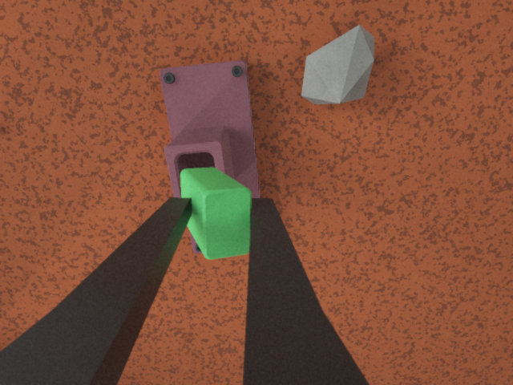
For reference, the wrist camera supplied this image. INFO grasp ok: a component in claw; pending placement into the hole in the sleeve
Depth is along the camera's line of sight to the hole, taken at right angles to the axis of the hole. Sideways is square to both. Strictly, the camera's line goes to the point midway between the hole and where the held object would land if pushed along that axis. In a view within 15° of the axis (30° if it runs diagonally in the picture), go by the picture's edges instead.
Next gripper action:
Tilt the component's back end 15.2° left and 16.3° farther from the camera, pivoting on its leading end. Turn it 7.4° counterclockwise, as seen from its back end. Shift the component 4 mm left and 8 mm farther from the camera. Then slide it straight in.
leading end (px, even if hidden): (200, 193)
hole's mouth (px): (197, 177)
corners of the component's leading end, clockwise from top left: (182, 170), (215, 168), (216, 215), (184, 218)
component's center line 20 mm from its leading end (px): (211, 206)
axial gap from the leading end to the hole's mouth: 36 mm
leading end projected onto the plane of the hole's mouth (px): (210, 167)
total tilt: 22.2°
